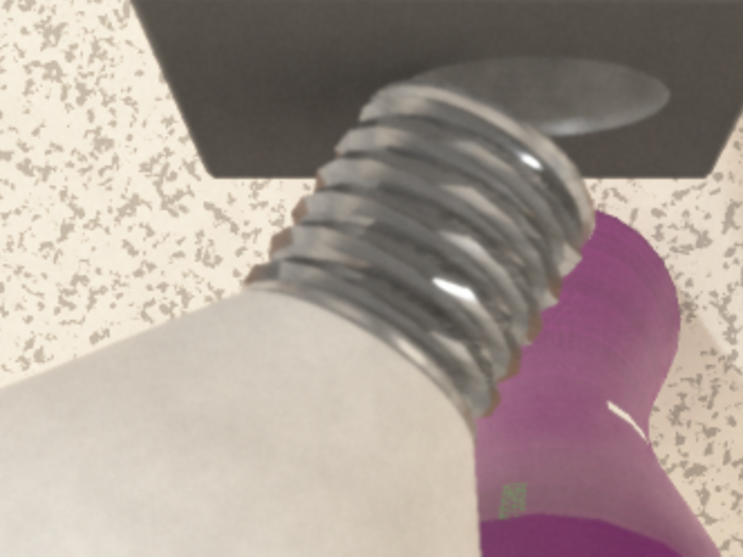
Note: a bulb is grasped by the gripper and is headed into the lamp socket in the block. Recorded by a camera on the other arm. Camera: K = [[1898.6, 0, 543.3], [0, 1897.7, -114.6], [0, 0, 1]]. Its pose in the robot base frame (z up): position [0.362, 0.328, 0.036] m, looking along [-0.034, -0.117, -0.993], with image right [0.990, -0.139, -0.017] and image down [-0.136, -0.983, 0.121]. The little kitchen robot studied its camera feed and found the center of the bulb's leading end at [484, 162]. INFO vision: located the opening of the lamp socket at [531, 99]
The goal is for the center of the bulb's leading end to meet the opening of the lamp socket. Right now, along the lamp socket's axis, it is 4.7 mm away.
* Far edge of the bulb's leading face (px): [470, 216]
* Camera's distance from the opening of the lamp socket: 12.5 cm
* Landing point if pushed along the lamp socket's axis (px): [484, 91]
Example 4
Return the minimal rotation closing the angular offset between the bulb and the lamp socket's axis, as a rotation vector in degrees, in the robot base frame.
[18, 12, 24]
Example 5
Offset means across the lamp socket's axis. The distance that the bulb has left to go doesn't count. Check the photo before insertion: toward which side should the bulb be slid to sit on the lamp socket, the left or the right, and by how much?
The right, 3 mm
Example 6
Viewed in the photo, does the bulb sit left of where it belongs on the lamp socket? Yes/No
Yes
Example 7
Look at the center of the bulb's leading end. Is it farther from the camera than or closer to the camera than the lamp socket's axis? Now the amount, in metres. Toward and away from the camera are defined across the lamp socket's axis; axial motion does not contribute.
Closer, 0.002 m
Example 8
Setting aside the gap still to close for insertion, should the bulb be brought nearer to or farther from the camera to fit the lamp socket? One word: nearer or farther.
farther
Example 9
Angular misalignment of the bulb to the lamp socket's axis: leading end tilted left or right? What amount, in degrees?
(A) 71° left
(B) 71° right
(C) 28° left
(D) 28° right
D
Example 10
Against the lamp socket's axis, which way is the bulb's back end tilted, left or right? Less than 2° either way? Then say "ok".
Left
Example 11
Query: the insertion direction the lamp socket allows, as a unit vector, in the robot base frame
[0.10, 0.86, -0.50]
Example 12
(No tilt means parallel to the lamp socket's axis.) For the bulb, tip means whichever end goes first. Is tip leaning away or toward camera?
away
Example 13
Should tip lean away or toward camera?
toward
